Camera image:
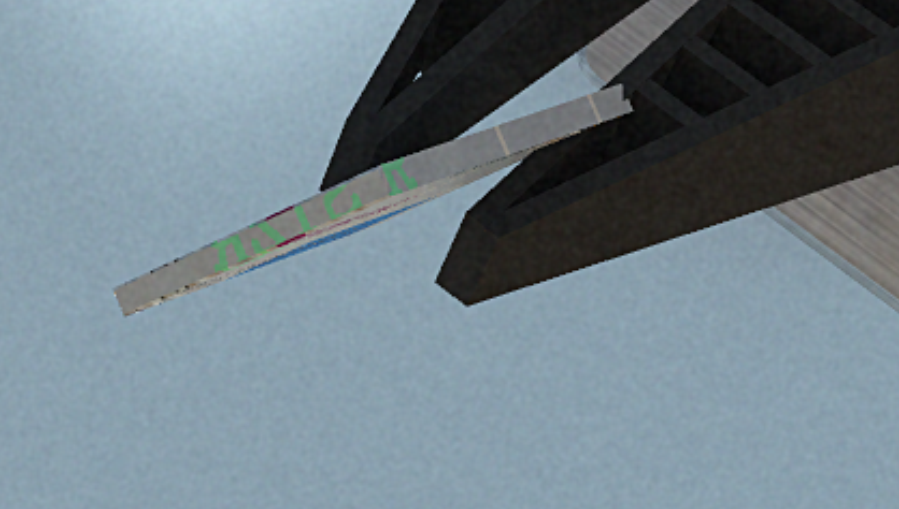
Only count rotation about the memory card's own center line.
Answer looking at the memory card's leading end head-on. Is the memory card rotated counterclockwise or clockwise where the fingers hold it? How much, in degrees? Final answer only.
31° clockwise
